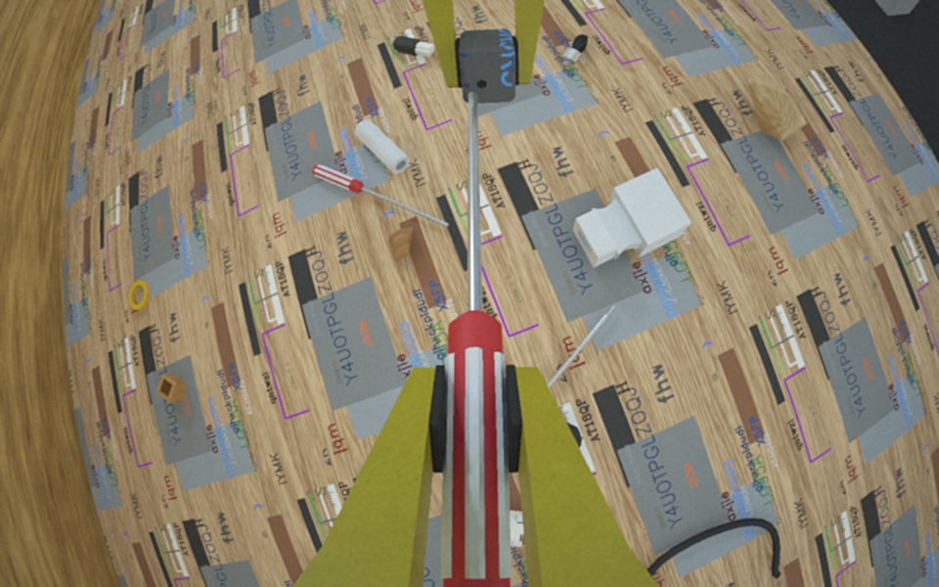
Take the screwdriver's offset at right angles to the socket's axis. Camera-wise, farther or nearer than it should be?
Farther
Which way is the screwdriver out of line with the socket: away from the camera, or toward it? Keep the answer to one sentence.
It is out of line away from the camera.
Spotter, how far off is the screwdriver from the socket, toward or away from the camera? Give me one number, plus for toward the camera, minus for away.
-2 mm
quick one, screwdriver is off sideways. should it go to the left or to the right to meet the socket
to the right
